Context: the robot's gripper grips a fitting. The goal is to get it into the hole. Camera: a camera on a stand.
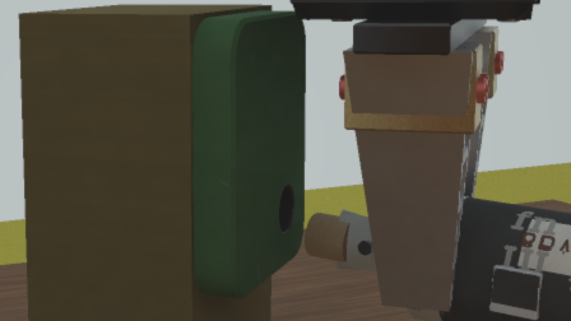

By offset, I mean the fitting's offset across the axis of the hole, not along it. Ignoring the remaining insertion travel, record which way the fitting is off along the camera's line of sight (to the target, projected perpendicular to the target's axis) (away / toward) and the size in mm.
Away, 5.4 mm

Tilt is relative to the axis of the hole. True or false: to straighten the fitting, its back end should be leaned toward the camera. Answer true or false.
false

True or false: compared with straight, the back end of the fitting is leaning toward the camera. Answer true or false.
true

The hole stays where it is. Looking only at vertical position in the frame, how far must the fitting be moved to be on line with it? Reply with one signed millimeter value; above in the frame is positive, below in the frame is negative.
+5.8 mm

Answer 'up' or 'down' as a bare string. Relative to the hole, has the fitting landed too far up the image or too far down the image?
down

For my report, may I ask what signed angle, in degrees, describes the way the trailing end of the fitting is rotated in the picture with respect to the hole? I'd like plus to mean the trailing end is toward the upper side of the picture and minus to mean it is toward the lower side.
-5°

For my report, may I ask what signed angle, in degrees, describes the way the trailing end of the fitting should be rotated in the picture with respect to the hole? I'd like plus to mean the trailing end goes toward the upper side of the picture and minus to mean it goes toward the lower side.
+5°

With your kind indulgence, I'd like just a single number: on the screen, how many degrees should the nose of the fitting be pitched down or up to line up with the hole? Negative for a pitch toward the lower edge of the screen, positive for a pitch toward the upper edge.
-5°
